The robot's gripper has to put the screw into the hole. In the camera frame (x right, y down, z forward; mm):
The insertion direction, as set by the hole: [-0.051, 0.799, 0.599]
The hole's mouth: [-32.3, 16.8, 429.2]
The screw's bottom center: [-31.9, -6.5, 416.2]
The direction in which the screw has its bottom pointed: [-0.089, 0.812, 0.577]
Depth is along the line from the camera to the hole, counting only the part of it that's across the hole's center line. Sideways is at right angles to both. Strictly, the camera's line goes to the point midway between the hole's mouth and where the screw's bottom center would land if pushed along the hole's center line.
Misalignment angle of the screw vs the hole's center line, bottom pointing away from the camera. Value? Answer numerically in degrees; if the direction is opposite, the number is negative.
-1
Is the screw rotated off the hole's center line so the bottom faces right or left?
Left
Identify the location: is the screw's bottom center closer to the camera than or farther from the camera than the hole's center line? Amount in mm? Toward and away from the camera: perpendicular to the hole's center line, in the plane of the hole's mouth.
Farther, 3.7 mm
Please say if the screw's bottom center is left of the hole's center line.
Yes
